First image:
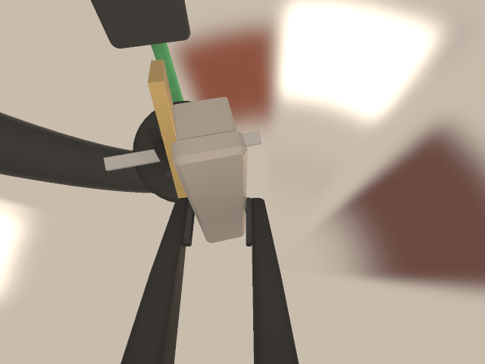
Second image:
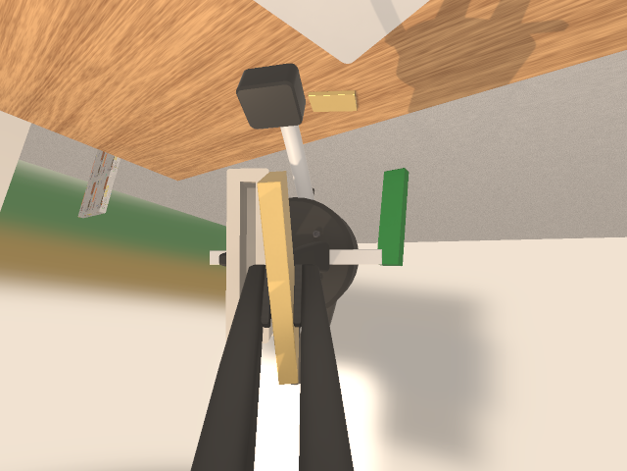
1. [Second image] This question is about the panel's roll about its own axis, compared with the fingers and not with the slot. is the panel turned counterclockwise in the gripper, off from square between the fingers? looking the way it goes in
yes
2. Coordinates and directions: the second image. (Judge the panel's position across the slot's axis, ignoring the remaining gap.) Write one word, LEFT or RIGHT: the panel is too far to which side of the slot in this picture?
RIGHT
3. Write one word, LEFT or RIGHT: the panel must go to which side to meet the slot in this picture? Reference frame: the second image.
LEFT
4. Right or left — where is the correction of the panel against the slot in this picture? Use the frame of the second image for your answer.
Left
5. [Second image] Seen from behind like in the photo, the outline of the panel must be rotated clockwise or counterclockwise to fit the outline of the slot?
clockwise
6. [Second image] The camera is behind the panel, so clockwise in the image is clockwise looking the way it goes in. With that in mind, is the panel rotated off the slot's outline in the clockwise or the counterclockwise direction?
It's rotated off in the counterclockwise direction.
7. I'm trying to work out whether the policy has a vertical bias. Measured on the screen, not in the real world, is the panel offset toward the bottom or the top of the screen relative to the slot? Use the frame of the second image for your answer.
Top
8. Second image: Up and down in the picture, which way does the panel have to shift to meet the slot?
Down
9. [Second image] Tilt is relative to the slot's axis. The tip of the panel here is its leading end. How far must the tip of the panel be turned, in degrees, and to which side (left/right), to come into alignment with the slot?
2.2 degrees, right
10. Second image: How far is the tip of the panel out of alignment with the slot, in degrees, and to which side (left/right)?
2.2 degrees, left
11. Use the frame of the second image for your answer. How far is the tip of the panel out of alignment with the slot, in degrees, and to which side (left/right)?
2.2 degrees, left
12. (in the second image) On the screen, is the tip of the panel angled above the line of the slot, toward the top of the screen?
Yes
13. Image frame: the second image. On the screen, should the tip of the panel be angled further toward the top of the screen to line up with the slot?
No
